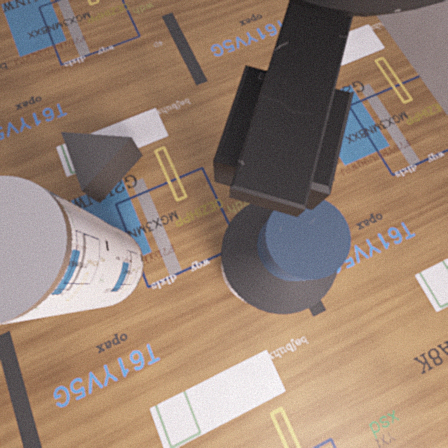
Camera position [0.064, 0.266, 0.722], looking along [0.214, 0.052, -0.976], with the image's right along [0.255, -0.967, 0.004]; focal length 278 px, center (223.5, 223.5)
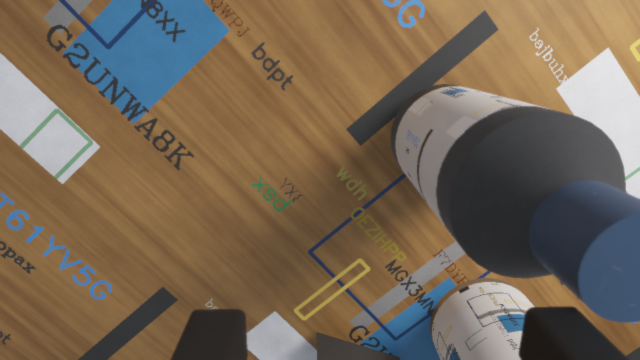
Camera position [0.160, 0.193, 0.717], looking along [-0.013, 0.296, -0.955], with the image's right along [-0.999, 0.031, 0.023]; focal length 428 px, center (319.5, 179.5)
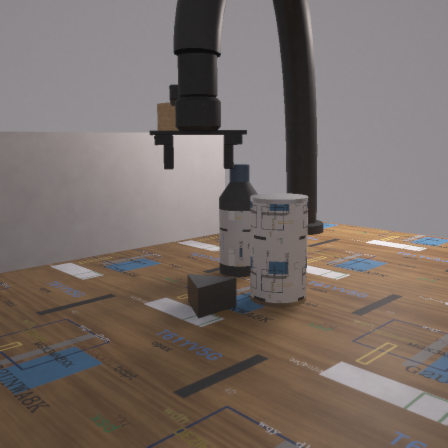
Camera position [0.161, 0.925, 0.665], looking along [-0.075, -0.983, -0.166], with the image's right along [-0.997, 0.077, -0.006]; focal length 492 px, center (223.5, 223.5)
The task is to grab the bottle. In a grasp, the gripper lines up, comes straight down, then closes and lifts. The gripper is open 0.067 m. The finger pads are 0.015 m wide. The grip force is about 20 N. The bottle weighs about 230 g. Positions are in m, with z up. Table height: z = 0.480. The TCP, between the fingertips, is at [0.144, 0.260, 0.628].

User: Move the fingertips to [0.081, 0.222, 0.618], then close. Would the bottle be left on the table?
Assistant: Yes

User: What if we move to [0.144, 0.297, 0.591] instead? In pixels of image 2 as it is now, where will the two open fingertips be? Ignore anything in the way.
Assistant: [270, 353] and [458, 351]

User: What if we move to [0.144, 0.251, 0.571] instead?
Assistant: [267, 213] and [449, 213]
